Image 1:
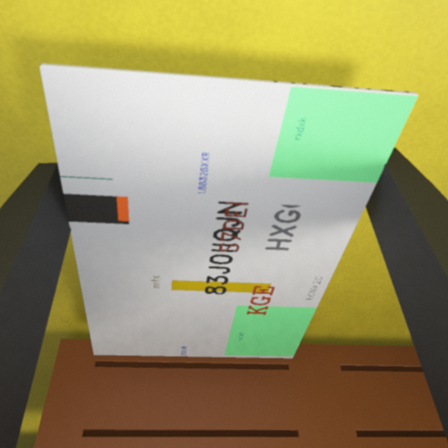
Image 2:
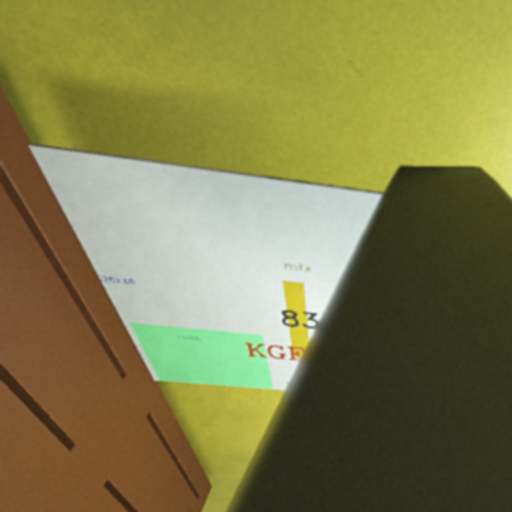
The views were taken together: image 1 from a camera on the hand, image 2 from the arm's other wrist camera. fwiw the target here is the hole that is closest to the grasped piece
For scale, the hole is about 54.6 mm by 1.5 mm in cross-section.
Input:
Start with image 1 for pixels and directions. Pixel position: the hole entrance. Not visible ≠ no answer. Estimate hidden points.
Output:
(194, 365)
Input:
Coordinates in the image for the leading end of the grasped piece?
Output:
(195, 355)
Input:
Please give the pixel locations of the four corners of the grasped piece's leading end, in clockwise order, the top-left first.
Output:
(99, 351), (287, 355), (287, 358), (99, 355)
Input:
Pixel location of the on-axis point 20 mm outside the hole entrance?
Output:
(199, 329)
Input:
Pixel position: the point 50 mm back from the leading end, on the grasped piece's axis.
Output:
(212, 239)
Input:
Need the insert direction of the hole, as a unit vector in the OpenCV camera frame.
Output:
[-0.11, 0.74, 0.66]
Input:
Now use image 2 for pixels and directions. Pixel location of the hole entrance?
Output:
(70, 286)
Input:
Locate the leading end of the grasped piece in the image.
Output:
(107, 290)
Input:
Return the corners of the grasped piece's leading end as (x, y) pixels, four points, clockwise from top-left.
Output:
(32, 155), (37, 152), (153, 373), (151, 376)
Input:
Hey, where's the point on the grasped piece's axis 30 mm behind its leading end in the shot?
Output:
(274, 307)
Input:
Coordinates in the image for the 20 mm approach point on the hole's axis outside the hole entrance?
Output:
(186, 298)
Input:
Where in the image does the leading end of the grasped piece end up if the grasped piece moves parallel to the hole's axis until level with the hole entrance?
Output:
(69, 286)
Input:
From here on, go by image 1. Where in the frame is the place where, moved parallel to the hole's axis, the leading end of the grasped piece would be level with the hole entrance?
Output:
(193, 365)
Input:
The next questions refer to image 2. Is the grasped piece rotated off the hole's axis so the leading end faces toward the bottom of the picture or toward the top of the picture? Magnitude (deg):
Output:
Up, 0.1 degrees
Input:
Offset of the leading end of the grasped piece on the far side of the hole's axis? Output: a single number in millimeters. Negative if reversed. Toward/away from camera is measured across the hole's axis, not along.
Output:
-0.2
